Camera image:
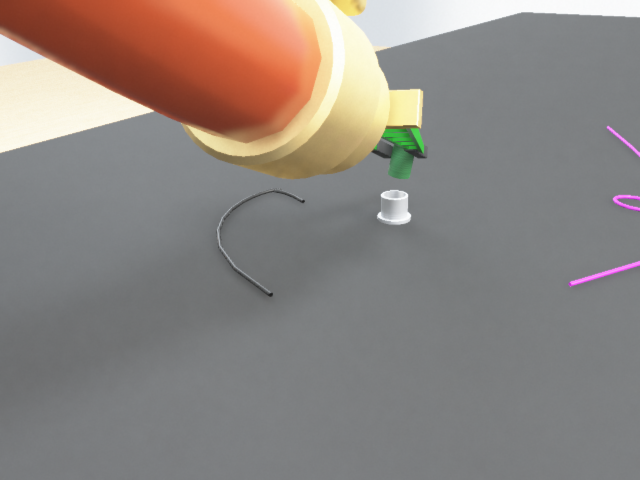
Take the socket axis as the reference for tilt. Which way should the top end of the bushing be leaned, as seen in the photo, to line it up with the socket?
Left
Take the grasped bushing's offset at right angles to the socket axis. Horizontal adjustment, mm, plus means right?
-2.4 mm
